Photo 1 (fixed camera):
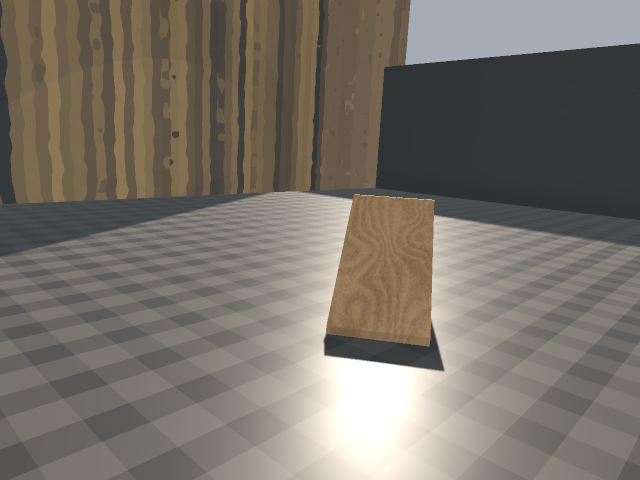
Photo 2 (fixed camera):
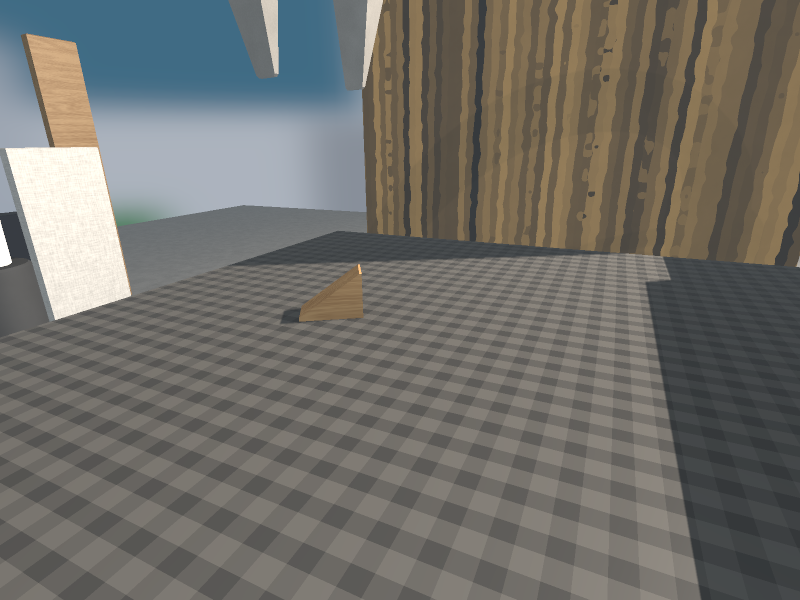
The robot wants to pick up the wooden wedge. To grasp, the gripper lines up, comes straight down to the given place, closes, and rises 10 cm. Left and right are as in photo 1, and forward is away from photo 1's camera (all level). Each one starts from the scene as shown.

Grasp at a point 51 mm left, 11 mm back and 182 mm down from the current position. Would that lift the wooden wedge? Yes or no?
No

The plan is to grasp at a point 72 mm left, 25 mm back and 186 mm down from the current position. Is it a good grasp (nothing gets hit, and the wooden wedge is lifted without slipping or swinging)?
No

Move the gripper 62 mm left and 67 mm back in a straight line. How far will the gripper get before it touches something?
All the way

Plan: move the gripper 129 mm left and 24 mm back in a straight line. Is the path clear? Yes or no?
Yes
